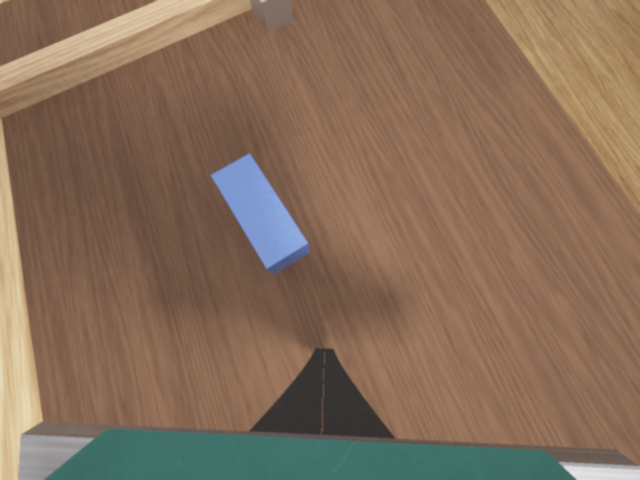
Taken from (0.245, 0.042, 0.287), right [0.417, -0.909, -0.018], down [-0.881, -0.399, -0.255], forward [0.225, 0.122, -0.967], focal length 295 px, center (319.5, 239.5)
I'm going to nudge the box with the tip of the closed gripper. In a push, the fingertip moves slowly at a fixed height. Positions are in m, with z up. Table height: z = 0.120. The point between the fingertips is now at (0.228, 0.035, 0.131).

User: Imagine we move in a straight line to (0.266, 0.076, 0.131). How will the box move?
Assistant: It slides along with almost no turn.

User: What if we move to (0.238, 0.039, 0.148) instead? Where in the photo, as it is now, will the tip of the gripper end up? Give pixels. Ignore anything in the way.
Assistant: (325, 335)

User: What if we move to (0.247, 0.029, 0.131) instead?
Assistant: (350, 325)
